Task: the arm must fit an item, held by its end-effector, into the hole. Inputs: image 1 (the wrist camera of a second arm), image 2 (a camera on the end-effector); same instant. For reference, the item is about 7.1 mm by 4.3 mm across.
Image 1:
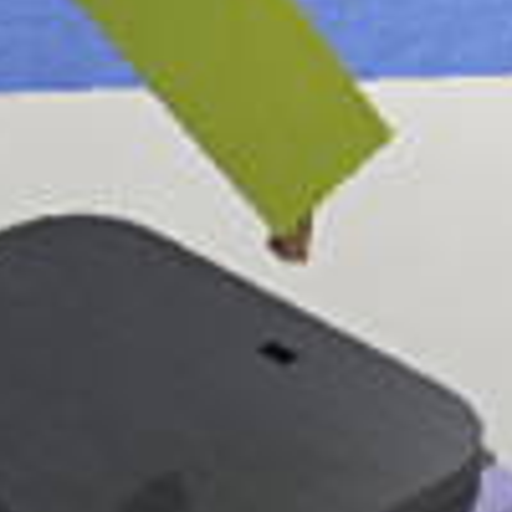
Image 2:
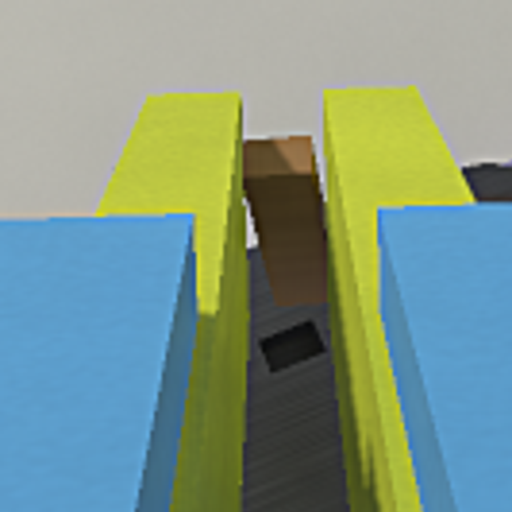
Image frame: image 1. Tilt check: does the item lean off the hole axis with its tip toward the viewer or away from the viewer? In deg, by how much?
Can't tell exactly from this view: somewhere between 26 degrees toward and 7 degrees away. I'd look again from closer, or from another side.
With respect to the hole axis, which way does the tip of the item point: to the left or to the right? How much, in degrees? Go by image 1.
Unclear from this view: probably between 17 degrees left and 16 degrees right. A closer look or another angle would help.
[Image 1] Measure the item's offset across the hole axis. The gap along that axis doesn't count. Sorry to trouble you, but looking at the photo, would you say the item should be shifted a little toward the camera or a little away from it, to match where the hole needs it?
away
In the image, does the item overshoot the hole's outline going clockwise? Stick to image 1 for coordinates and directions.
Yes.
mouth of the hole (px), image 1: (278, 353)
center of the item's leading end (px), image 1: (287, 255)
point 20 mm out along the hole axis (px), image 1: (276, 245)
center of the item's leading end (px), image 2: (306, 287)
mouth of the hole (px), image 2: (292, 346)
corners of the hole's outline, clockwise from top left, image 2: (257, 340), (312, 318), (326, 351), (271, 374)
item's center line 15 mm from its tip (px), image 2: (290, 218)
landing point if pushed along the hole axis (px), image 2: (306, 337)
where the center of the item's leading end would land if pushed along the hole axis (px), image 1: (288, 357)
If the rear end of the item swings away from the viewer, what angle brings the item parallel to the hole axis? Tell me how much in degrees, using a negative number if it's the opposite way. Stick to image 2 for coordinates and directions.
-10
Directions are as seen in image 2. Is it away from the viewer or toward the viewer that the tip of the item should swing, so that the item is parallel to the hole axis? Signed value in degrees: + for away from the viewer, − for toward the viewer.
10
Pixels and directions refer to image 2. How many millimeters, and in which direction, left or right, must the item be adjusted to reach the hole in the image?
1.8 mm, left
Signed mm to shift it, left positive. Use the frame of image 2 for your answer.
1.8 mm
